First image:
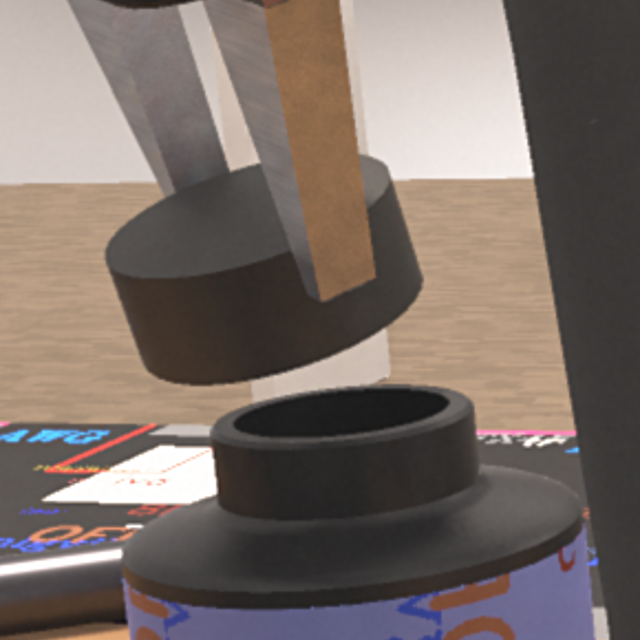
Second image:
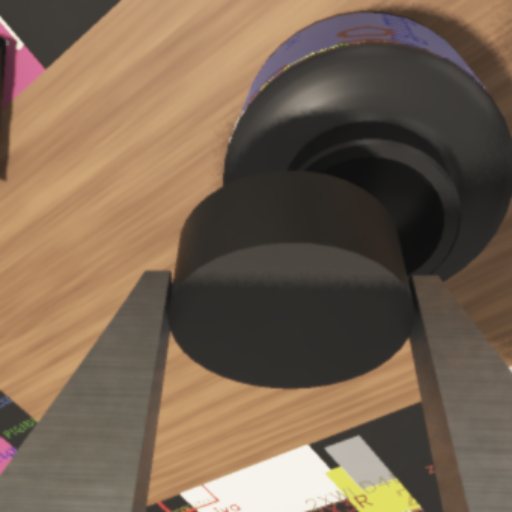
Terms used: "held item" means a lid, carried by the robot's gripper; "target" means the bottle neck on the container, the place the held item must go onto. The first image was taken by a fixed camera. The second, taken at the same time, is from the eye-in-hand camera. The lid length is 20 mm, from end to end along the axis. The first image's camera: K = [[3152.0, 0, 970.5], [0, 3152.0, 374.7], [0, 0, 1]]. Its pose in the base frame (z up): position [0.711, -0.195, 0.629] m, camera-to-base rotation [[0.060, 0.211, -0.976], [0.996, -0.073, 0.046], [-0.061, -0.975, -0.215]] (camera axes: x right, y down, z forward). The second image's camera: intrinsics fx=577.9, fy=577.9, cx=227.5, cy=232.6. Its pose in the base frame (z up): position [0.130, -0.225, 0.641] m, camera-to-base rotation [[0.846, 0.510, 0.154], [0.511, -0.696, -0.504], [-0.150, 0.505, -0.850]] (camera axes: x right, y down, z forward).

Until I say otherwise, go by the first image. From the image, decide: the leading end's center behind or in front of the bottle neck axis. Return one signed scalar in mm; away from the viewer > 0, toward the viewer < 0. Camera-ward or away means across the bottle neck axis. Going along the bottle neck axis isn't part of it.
17
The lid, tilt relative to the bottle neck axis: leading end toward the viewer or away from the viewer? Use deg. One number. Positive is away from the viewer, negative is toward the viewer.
11
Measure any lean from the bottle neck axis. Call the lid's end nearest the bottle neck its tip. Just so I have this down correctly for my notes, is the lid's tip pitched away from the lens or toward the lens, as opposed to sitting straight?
Away
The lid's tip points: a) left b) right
b
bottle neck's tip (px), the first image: (342, 412)
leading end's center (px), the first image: (283, 318)
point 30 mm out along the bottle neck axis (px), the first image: (323, 239)
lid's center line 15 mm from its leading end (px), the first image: (257, 241)
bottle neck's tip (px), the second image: (366, 225)
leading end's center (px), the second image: (286, 254)
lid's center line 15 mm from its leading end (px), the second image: (288, 306)
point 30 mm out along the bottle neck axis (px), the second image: (374, 298)
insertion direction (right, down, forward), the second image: [0.15, -0.51, 0.85]
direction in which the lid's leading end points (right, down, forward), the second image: [0.05, -0.71, 0.70]
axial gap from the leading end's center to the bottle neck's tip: 14 mm
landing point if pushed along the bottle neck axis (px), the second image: (290, 224)
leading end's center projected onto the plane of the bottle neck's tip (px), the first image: (292, 397)
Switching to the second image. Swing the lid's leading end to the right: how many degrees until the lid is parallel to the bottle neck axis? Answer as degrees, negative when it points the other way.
4
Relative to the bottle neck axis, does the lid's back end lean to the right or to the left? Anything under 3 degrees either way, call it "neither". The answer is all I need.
right
